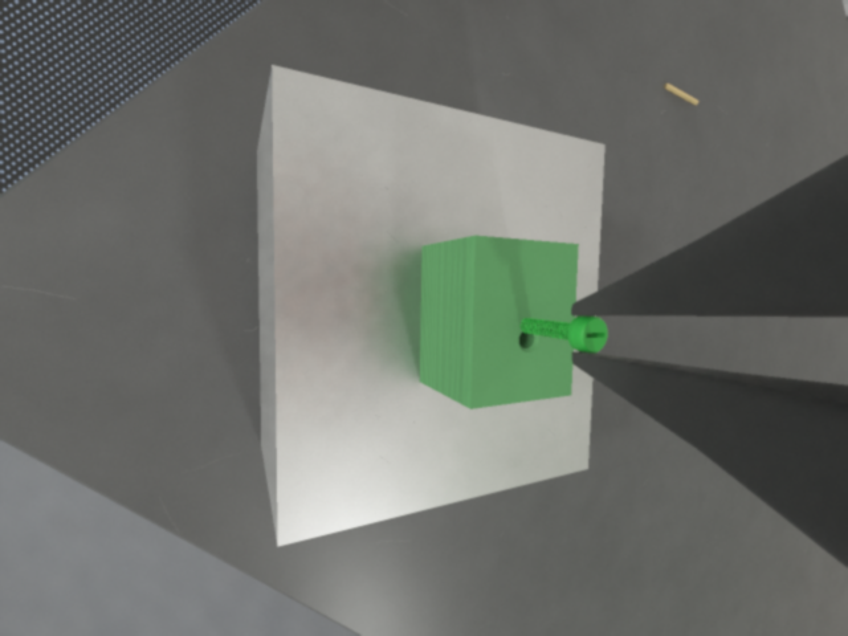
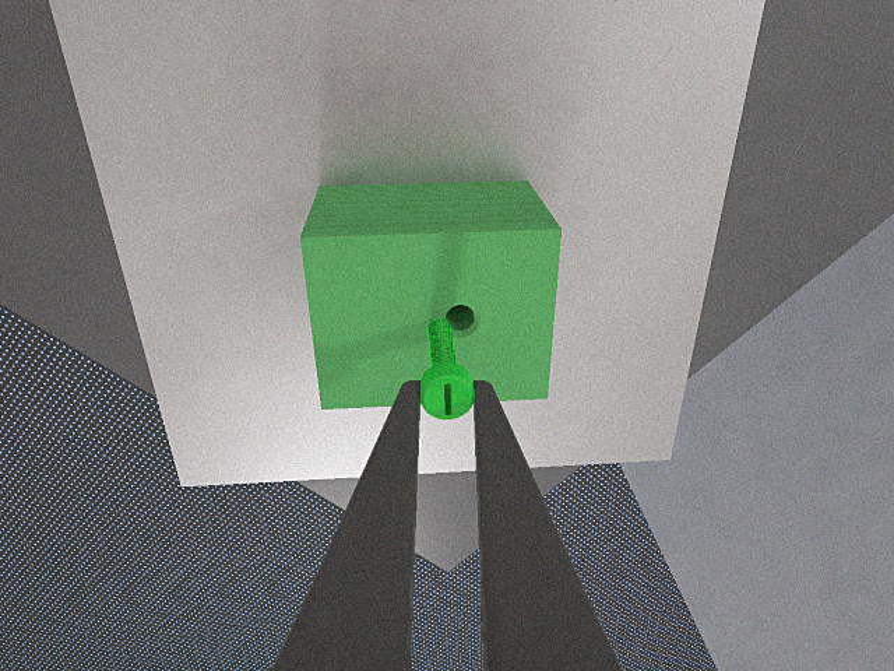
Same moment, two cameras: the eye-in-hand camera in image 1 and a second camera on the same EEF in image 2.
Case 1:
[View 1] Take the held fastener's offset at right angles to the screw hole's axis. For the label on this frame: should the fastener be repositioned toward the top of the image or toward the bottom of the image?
Bottom
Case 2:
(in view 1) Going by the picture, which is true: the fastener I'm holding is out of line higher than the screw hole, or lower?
higher
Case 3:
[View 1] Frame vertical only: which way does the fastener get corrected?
Toward the bottom
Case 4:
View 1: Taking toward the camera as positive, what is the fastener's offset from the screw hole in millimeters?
2.3 mm
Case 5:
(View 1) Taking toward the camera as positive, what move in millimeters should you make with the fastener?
-2.3 mm
